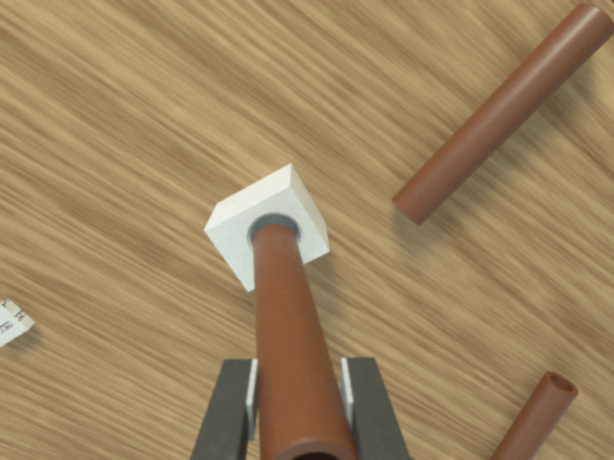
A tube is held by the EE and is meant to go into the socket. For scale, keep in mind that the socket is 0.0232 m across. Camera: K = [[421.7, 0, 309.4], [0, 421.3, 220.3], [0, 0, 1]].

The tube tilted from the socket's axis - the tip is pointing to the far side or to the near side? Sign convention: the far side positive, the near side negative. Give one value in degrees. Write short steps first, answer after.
Tip at [275, 244]
50 mm back along its center line: [284, 302]
If it were straight, that would be at [267, 308]
The difference has a component of 7.3 px to the near side
At about 2.45 px/mm, that's 7.3 / 2.45 = 3.0 mm
Its tail end leans asin(3.0 / 50) = 3° that way, so its tip points to the far side
Answer: +3
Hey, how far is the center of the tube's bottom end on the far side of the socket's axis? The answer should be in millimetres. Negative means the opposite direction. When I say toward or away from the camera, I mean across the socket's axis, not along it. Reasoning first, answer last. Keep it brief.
Tip at [275, 244], socket at [275, 238]
Gap along the axis ≈ 1.4 mm
Pushed straight in, it lands at [275, 243]
Its miss has a component of 4.6 px to the far side
Scale that way ≈ 1.98 px/mm
Offset = 4.6 / 1.98 = 2.3 mm
Answer: +2.3
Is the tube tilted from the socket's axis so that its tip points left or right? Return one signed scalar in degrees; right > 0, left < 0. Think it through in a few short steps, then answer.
Tip at [275, 244]
50 mm back along its center line: [284, 302]
If it were straight, that would be at [267, 308]
The difference has a component of 15.4 px right
At about 2.91 px/mm, that's 15.4 / 2.91 = 5.3 mm
Its tail end leans asin(5.3 / 50) = 6° that way, so its tip points left
Answer: -6
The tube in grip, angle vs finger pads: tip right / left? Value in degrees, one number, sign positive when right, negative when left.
-6
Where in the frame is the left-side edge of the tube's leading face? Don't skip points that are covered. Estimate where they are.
[252, 243]
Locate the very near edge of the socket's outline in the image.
[278, 215]
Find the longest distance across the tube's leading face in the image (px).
44
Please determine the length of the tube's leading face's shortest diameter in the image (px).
40
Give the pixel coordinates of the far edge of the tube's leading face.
[272, 264]
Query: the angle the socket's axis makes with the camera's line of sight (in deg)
25
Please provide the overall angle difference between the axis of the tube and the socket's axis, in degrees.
7
